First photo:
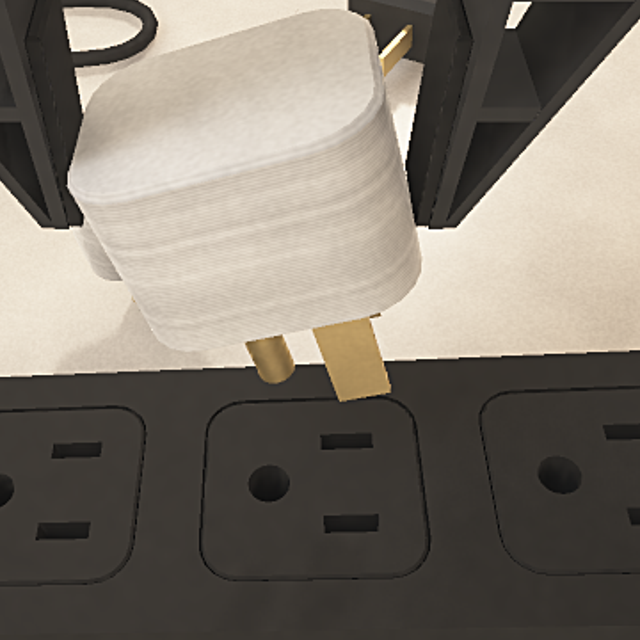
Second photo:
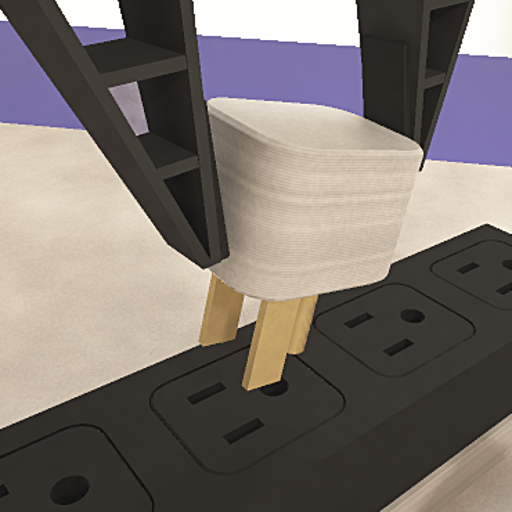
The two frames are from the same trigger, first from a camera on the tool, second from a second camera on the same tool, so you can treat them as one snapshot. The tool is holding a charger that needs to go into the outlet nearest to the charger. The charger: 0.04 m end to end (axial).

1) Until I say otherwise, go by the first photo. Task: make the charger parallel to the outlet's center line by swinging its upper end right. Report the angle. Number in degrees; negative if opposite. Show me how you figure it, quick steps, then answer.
Tip at [322, 362]
30 mm back along its center line: [251, 181]
If it were straight, that would be at [314, 183]
The difference has a component of 62.8 px left
At about 9.8 px/mm, that's 62.8 / 9.8 = 6.4 mm
Its upper end leans asin(6.4 / 30) = 12° that way, so its tip points right
So: 12
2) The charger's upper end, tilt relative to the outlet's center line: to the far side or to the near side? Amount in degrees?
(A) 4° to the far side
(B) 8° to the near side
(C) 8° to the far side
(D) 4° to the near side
A
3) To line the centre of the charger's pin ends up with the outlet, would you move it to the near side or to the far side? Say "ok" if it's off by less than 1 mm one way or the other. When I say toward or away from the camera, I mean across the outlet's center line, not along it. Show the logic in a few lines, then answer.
The first photo: tip at [322, 362], outlet at [311, 482]
The second photo: tip at [263, 355], outlet at [248, 399]
Let g be the gap along the axis, d the offset away from the first photo's camera, and s the offset to the right in the first photo
s ≈ 2.3 mm
In the first photo it looks 15.0 mm out along the axis: 0.48 g + 0.87 d - 0.02 s = 15.0
In the second photo it looks 6.8 mm out along the axis: 0.75 g - 0.55 d - 0.36 s = 6.8
Solving: g = 16.3 mm, d = 8.3 mm
So: Near side
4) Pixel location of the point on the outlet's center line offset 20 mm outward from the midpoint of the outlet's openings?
[305, 399]
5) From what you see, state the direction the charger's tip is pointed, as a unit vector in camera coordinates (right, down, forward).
[0.30, 0.65, 0.70]
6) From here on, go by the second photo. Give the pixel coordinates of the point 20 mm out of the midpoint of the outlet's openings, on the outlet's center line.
[245, 310]
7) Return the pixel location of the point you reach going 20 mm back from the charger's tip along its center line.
[288, 248]
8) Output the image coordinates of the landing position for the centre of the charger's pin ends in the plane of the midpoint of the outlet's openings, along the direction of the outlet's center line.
[264, 429]
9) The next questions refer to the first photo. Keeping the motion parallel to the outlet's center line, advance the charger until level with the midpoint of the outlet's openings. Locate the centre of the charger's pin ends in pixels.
[325, 430]
